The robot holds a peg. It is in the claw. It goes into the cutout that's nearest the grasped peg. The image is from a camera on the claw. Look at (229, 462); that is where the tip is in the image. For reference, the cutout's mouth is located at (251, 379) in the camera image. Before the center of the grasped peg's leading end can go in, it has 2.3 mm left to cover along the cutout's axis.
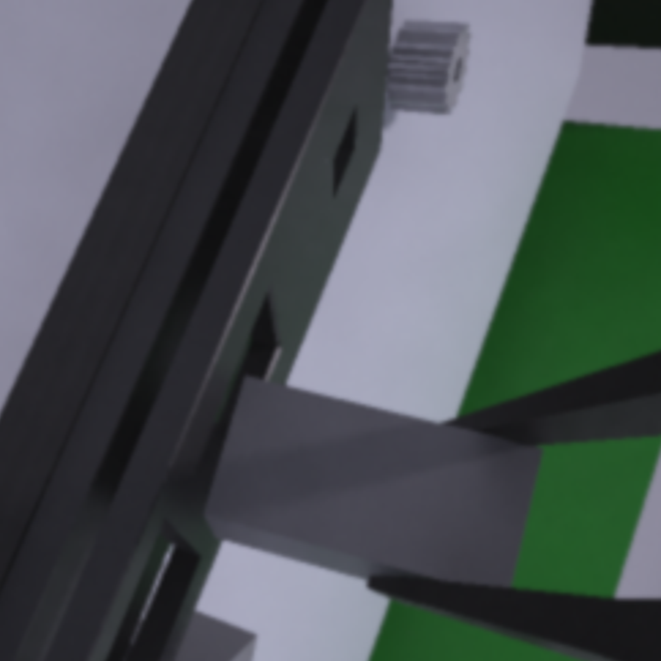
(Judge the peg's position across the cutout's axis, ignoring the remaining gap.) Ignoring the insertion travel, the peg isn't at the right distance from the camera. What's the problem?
It's too close to the camera.
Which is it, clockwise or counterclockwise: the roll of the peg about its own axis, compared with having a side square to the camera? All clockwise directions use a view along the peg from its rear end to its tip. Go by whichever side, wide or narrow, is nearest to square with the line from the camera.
clockwise
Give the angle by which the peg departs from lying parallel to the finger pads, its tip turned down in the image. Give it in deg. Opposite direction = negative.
5
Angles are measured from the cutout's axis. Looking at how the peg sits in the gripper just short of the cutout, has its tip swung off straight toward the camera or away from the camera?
Its tip has swung 6° toward the camera.
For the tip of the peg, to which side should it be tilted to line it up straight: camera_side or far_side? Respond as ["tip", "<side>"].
["tip", "far_side"]
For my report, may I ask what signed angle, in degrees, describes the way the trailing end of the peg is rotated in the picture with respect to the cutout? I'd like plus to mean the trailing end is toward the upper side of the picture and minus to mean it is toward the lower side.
+4°
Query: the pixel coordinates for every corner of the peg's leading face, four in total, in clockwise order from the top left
(245, 375), (251, 420), (216, 538), (203, 514)
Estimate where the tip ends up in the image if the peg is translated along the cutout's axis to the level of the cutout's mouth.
(218, 458)
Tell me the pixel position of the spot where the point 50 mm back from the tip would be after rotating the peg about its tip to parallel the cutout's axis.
(499, 556)
